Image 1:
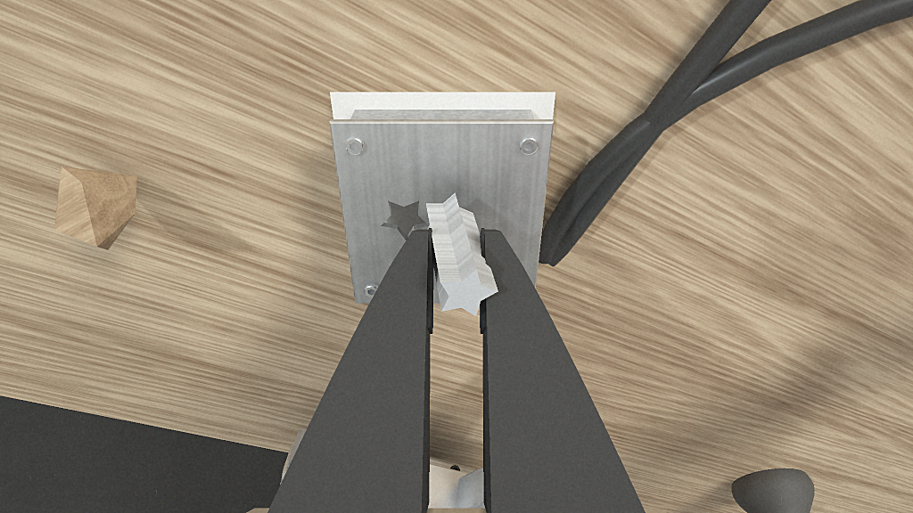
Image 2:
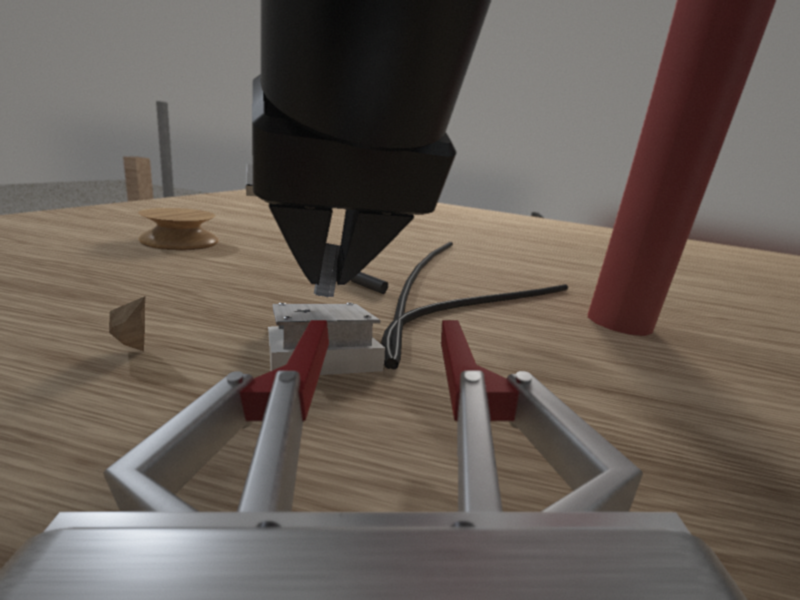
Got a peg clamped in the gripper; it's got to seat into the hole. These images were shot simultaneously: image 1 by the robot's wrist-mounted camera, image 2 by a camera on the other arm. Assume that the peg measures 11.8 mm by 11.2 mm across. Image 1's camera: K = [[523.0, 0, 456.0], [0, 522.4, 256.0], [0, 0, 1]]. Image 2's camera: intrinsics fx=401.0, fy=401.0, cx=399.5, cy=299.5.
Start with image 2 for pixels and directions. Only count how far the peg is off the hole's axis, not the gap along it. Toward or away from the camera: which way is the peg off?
Away from the camera

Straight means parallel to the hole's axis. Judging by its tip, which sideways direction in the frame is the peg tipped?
Left

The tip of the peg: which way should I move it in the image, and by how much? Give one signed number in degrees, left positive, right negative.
-8°

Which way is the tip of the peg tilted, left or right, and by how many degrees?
Left, 8 degrees

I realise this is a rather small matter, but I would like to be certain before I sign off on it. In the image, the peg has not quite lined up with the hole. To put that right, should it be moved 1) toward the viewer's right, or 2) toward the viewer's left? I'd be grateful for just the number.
2

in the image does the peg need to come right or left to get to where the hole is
left

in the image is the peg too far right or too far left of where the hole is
too far right
